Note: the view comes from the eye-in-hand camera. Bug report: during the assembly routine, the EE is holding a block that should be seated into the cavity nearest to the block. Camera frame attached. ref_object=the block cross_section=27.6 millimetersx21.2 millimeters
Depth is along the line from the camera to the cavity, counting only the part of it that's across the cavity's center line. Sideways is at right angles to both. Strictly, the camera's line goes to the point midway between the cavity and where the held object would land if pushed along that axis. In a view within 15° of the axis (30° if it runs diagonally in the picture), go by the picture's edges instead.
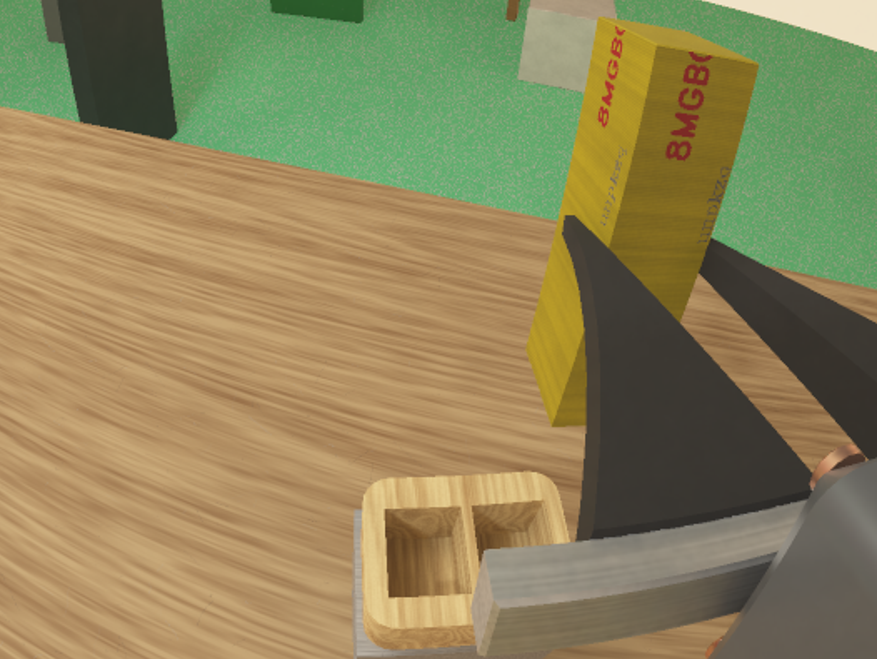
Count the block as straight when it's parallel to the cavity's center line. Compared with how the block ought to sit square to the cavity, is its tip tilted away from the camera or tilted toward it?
Toward it
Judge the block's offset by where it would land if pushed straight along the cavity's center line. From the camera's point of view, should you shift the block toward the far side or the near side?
The near side
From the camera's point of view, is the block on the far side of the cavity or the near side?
The far side
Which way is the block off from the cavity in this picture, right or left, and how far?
Left, 4.2 mm
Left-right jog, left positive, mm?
-4.2 mm
